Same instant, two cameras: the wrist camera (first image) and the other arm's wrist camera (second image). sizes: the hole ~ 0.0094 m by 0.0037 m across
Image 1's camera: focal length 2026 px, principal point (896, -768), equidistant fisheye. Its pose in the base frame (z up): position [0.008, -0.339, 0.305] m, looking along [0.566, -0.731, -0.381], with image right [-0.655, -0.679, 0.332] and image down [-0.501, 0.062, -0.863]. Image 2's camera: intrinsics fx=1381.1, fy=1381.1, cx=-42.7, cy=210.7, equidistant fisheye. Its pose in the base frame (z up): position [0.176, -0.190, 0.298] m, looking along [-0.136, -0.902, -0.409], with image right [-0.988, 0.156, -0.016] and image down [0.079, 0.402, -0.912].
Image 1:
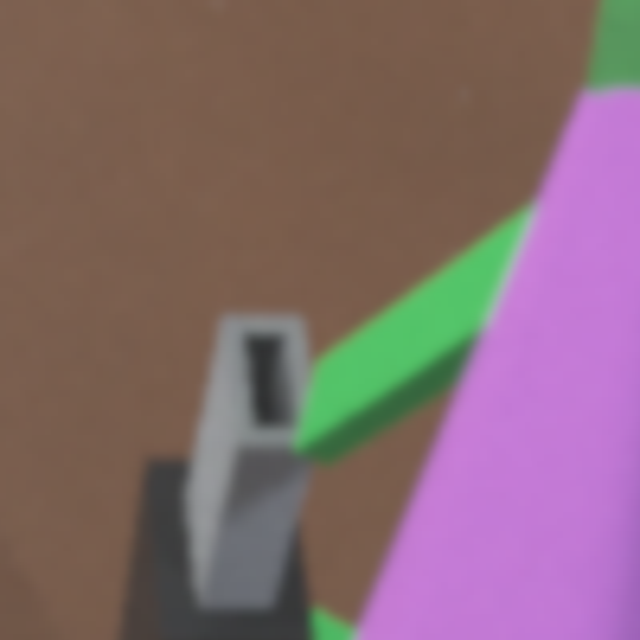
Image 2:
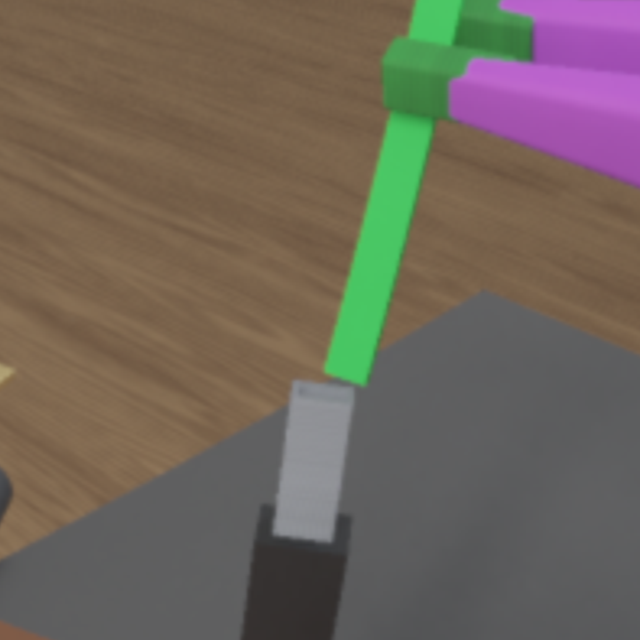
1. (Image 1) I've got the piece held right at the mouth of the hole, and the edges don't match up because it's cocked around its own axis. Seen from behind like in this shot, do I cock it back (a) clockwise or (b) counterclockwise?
b

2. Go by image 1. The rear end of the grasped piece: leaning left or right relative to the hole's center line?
Right

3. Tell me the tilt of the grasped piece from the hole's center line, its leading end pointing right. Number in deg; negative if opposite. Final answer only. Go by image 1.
-21

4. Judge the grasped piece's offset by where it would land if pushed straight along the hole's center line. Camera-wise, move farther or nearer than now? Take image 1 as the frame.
Farther

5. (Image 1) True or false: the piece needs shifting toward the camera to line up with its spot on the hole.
False

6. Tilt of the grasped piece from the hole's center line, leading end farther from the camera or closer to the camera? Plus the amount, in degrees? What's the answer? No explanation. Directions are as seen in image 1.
Farther, 2°

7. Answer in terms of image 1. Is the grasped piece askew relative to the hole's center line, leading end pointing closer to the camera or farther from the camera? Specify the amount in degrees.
Farther, 2°

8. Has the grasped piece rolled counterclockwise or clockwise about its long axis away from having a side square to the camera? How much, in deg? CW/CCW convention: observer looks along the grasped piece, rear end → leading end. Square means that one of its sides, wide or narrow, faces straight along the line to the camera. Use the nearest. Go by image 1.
Counterclockwise, 34°
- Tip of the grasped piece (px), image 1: (322, 414)
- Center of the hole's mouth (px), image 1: (270, 379)
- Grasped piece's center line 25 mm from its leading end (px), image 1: (487, 301)
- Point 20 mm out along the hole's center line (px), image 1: (303, 248)
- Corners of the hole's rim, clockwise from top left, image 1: (242, 331), (286, 332), (299, 429), (253, 428)
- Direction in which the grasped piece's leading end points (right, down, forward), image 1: [-0.64, 0.69, 0.34]
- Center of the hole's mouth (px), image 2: (323, 392)
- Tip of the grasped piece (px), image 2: (346, 377)
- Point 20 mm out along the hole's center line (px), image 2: (334, 302)
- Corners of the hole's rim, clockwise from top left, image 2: (300, 384), (346, 390), (345, 400), (298, 394)
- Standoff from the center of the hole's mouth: 2 mm
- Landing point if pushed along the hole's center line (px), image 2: (345, 386)
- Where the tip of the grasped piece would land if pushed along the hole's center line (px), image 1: (319, 425)

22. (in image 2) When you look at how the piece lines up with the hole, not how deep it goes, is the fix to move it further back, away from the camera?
No

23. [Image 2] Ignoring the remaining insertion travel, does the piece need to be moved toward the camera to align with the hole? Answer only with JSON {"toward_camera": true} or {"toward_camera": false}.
{"toward_camera": true}

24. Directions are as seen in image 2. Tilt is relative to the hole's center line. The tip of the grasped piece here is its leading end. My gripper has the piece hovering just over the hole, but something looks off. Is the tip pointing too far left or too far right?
Too far left.

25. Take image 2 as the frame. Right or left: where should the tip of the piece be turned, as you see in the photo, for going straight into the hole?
right
